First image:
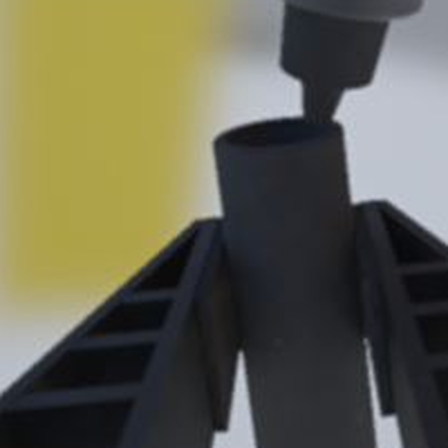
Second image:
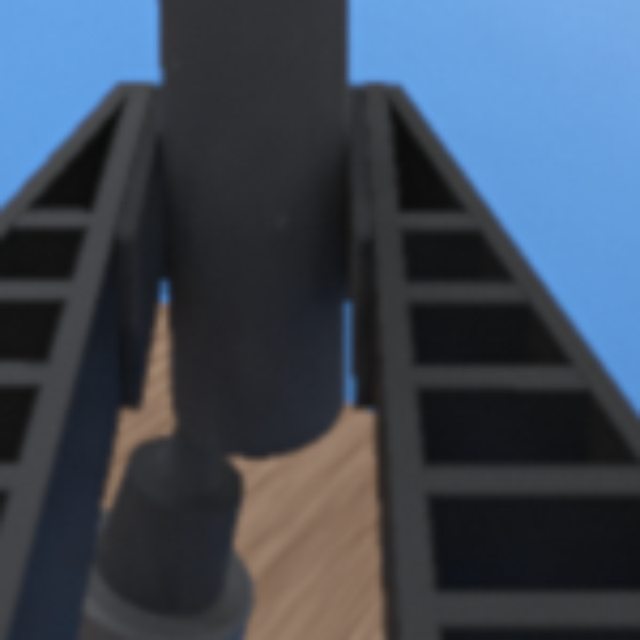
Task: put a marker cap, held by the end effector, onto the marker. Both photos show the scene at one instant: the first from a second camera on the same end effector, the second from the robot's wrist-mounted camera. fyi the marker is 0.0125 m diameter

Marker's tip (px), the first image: (317, 117)
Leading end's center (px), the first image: (277, 131)
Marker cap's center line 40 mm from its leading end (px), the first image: (313, 421)
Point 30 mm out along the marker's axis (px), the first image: (280, 313)
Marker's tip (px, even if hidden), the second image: (204, 411)
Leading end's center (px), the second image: (258, 394)
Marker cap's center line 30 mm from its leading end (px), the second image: (255, 99)
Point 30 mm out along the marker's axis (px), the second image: (291, 100)
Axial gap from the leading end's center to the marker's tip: 2.7 mm
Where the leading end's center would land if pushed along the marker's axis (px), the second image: (250, 423)
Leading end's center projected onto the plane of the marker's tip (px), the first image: (281, 111)

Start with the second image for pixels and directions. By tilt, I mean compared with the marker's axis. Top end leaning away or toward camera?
toward

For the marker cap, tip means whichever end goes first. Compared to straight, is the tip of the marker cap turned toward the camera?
No

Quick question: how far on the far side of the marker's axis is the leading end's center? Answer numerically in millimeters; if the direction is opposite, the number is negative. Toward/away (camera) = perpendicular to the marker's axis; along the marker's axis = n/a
0.5
